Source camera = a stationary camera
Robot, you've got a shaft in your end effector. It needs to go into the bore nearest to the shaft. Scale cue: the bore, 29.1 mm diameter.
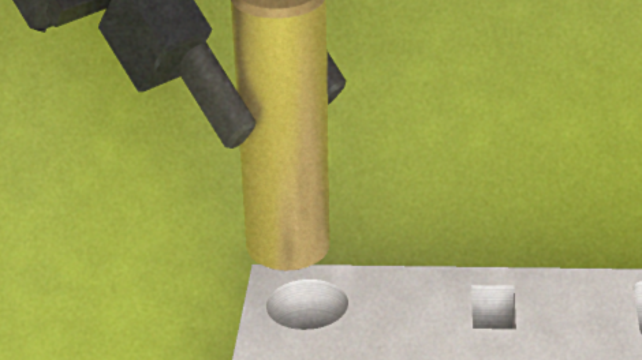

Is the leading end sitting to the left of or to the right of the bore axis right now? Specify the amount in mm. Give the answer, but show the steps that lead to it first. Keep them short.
Leading end at [288, 248], bore at [307, 304]
Gap along the axis ≈ 25.7 mm
Pushed straight in, it lands at [292, 308]
Its miss has a component of 14.9 px to the left
Scale that way ≈ 2.84 px/mm
Offset = 14.9 / 2.84 = 5.2 mm
Answer: left, 5.2 mm
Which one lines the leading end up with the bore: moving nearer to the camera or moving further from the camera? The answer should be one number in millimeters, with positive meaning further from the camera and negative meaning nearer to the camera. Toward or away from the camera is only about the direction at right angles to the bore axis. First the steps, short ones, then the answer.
Leading end at [288, 248], bore at [307, 304]
Gap along the axis ≈ 25.7 mm
Pushed straight in, it lands at [292, 308]
Its miss has a component of 3.3 px nearer to the camera
Scale that way ≈ 1.73 px/mm
Offset = 3.3 / 1.73 = 1.9 mm
Answer: 1.9
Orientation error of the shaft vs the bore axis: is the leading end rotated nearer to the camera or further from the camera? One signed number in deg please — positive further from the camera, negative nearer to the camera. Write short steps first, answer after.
If it were straight, the shaft would be seen about 55° from end-on
It's seen about 53° from end-on
Its upper end leans 55 - 53 = 2° nearer to the camera, so its leading end points further from the camera
Answer: 2
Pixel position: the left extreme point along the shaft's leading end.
[252, 250]
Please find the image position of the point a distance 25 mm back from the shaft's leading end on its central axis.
[285, 188]
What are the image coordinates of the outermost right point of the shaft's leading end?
[324, 247]
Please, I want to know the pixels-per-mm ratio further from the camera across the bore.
1.7
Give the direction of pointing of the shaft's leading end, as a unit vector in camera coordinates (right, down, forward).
[0.01, 0.78, 0.63]
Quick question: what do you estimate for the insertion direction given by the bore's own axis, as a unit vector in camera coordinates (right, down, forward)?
[0.04, 0.80, 0.60]
